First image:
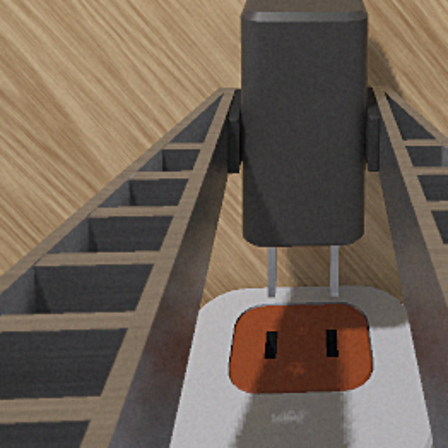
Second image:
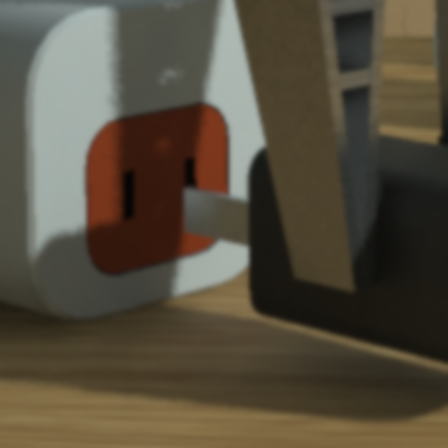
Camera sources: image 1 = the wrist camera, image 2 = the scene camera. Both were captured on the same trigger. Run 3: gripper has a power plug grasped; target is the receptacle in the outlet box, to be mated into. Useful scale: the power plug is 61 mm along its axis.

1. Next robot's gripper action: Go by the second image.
It's lined up and straight, so push it straight in.

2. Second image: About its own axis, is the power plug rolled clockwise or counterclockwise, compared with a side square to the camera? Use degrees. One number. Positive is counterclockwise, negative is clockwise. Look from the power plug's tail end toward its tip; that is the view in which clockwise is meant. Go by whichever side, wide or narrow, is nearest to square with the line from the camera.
18.4
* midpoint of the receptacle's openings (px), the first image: (301, 343)
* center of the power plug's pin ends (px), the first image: (303, 287)
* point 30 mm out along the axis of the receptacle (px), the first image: (302, 209)
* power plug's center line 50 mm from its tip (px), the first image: (304, 53)
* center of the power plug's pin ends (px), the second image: (218, 201)
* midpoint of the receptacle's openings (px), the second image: (159, 187)
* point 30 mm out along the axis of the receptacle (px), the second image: (305, 219)
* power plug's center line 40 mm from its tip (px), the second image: (427, 247)
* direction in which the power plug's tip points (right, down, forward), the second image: [-0.73, -0.06, 0.68]
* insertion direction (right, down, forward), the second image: [-0.73, -0.06, 0.68]
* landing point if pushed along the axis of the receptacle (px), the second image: (158, 188)
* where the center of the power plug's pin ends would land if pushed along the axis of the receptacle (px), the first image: (303, 343)
